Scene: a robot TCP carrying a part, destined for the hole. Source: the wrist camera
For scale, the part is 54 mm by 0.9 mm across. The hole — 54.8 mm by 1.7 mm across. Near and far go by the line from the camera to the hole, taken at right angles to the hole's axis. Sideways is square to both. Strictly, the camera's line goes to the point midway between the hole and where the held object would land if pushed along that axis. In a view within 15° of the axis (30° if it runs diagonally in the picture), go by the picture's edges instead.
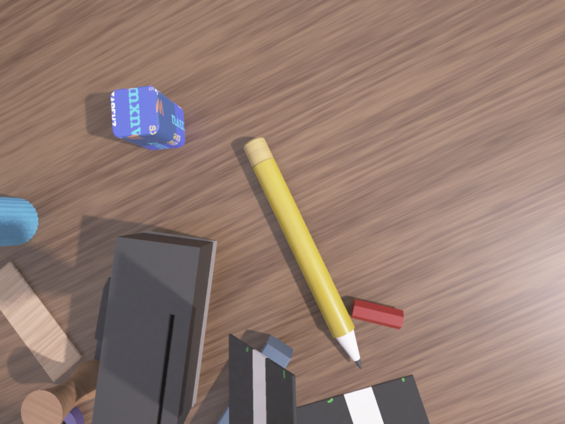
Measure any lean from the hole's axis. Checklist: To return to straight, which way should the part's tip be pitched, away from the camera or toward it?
The tip should be pitched 18° toward the camera.

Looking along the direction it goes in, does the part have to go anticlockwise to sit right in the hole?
No

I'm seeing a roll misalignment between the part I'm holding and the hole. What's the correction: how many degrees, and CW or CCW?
7° CW

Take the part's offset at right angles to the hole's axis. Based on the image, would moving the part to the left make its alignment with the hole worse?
No

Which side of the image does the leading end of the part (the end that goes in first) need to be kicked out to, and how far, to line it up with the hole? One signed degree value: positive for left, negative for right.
-11°

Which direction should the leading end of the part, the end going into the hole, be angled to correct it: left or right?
right

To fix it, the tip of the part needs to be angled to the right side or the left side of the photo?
It needs to be angled to the right side.
